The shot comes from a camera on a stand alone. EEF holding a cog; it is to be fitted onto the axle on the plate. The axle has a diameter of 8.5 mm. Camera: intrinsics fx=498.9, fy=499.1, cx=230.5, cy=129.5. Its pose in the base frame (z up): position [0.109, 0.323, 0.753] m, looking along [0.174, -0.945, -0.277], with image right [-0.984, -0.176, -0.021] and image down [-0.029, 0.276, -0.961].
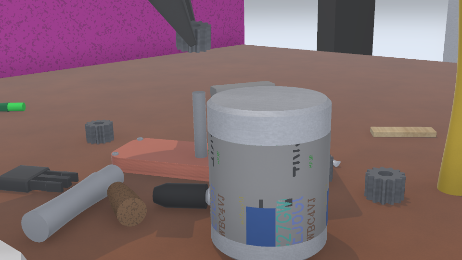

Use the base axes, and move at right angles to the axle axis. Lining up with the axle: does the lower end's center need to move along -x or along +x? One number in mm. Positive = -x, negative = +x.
2
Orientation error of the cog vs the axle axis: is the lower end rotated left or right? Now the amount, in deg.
left, 3°
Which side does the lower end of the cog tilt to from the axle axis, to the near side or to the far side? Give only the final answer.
far side
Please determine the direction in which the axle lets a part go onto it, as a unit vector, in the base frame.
[0.00, 0.00, -1.00]
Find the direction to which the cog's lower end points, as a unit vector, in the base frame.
[0.09, -0.17, -0.98]
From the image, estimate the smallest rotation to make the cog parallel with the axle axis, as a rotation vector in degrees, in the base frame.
[10, 5, 0]
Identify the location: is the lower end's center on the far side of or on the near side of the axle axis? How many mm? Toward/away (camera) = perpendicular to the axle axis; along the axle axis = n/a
Hard to tell from this view: somewhere between 10 mm to the near side and 4 mm to the far side. I'd look again from closer, or from another side.
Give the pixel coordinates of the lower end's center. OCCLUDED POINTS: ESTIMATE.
[193, 47]
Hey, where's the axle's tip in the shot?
[198, 92]
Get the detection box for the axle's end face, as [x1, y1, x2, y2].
[192, 90, 205, 93]
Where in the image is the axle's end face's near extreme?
[198, 93]
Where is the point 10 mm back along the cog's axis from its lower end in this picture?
[193, 32]
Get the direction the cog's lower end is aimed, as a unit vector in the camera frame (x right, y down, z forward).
[-0.04, 0.89, 0.45]
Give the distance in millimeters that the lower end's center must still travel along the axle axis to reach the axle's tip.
29 mm
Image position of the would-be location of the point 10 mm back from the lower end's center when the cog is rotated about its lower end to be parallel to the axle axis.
[192, 32]
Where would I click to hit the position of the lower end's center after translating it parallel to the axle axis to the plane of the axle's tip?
[195, 91]
